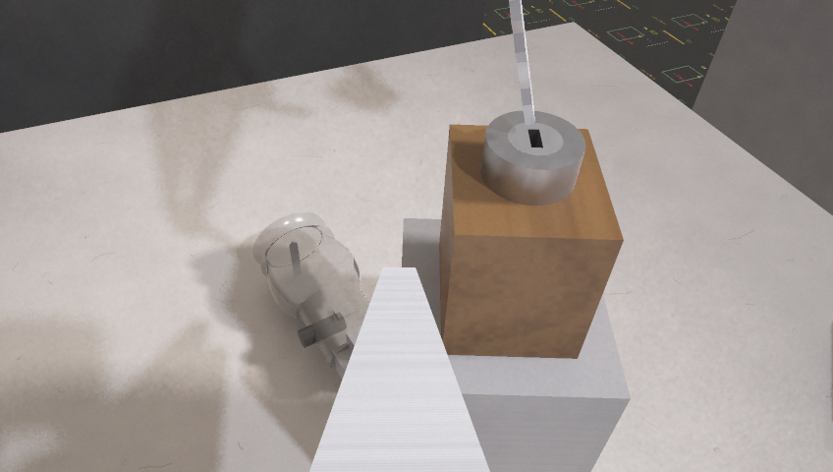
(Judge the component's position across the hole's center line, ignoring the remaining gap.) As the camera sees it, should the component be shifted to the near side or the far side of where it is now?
the far side
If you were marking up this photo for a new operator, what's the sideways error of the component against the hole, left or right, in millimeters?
Left, 1.8 mm
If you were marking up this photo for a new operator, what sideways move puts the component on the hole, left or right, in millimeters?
Right, 1.8 mm
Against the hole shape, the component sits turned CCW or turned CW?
CW
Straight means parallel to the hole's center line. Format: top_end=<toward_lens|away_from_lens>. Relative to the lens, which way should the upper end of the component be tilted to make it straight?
top_end=away_from_lens
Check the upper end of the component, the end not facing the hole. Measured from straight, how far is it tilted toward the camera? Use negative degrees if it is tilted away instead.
5°
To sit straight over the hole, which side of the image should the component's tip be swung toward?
Left
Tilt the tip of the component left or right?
Left
